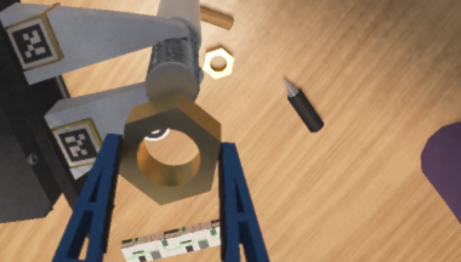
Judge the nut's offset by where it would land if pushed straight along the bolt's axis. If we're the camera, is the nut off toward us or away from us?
away from us
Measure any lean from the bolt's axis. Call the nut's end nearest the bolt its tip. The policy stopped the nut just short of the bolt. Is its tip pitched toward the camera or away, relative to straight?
Its tip is pitched away from the camera.
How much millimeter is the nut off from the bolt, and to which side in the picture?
1.3 mm to the right
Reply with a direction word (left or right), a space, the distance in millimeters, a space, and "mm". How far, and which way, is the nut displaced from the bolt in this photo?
right 1.3 mm
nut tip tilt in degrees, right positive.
4
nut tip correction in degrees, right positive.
-4
